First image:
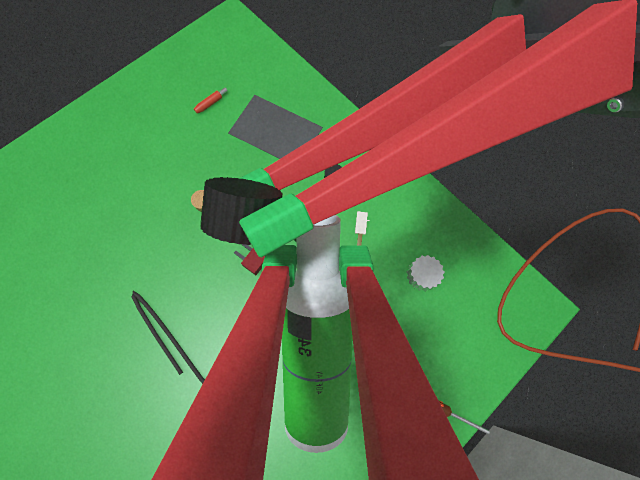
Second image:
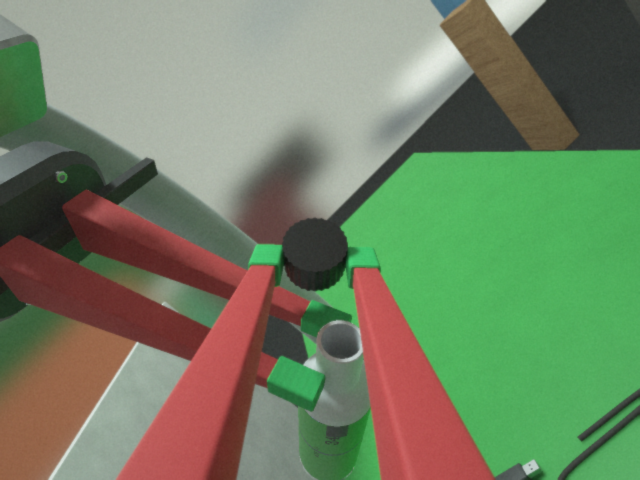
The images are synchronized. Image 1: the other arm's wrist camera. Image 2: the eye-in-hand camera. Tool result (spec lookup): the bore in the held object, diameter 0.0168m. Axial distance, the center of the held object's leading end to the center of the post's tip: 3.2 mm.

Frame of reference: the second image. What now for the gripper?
Tilt the held object's tail end 11 deg to the far side, pivoting on its leading end. Move the held object 10.3 mm right and 28.2 mm to the near side. Then slide it straight on.
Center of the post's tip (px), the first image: (318, 218)
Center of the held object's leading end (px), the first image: (238, 230)
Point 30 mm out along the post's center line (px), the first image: (319, 127)
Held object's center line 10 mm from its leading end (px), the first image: (243, 197)
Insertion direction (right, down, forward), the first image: [-0.01, 0.92, 0.40]
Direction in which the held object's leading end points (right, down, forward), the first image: [-0.19, 0.92, 0.33]
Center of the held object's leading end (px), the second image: (314, 264)
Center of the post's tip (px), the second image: (341, 340)
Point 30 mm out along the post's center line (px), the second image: (348, 275)
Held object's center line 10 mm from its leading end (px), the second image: (315, 248)
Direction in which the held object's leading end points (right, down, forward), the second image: [-0.02, 0.58, 0.82]
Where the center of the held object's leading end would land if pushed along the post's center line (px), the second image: (314, 270)
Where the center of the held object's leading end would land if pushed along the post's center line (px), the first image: (239, 240)
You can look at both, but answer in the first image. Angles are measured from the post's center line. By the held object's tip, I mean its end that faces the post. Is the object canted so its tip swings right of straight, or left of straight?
Left
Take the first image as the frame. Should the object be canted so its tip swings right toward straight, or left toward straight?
Right
